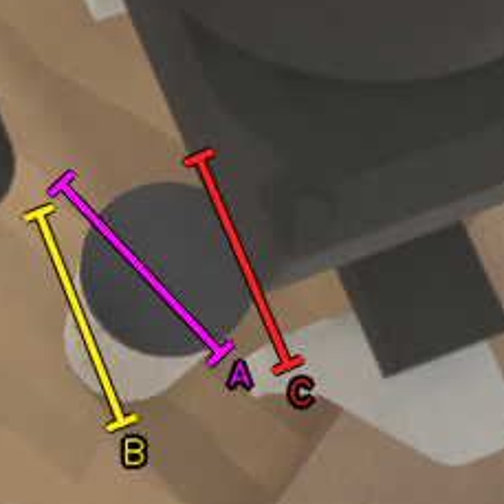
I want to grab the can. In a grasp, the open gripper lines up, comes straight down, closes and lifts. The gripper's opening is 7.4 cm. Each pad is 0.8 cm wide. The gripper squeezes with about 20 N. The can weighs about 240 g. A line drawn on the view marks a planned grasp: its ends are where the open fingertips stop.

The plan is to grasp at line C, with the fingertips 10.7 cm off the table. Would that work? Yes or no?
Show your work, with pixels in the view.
Open fingertips: [198, 157] and [287, 365]
Way in: clear.
The fingers overlap it by 2.7 cm from their tips.
They meet a corner or a slope.
That's too steep for friction to hold.
Answer: No
